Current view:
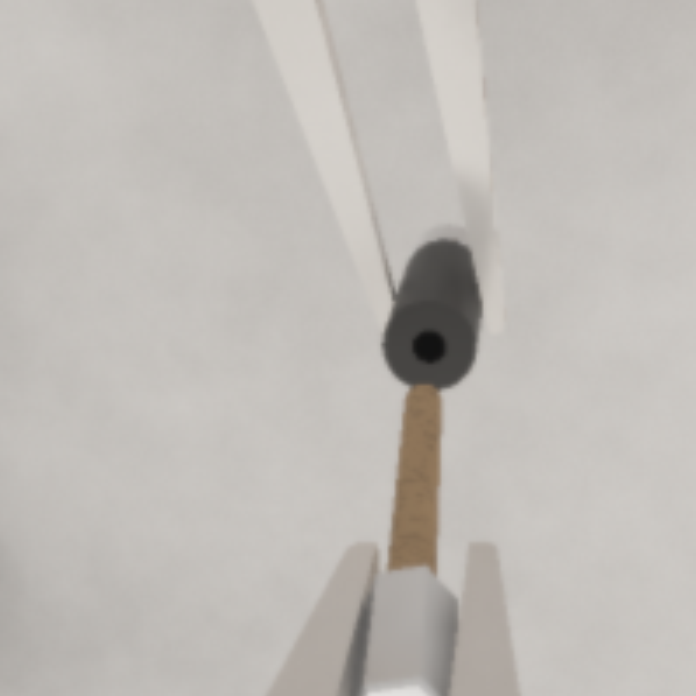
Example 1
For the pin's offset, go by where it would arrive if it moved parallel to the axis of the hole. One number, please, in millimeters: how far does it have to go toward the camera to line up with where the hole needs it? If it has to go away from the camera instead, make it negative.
-3 mm
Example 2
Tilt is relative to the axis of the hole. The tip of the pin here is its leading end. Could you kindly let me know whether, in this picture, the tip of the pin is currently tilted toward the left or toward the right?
The tip is tilted toward the left.
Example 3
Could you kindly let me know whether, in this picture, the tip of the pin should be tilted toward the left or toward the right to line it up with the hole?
The tip should be tilted toward the right.
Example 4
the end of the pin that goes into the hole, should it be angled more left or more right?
right
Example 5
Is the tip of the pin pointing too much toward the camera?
No
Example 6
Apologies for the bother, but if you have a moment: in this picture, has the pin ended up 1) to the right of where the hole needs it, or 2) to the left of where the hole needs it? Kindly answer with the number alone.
1
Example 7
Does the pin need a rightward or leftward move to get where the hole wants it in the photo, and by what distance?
Leftward, 1 mm
